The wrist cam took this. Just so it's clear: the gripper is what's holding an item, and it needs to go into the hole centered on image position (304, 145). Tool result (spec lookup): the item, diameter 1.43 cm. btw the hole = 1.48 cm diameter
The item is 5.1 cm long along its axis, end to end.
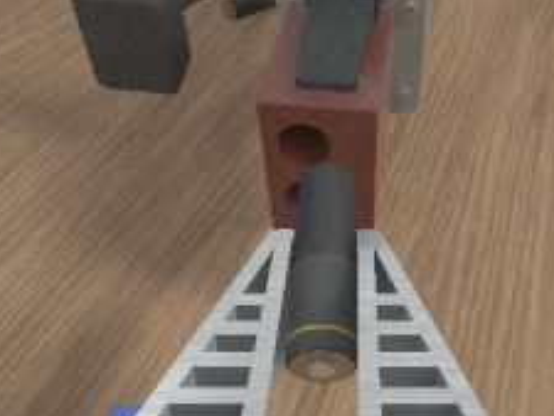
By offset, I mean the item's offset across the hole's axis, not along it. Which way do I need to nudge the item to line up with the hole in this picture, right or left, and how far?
Left, 8.1 mm

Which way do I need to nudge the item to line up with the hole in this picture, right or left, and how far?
Left, 8.1 mm

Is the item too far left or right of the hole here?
right

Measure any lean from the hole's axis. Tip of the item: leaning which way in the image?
Left

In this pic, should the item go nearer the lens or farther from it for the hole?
Farther

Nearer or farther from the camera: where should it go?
farther
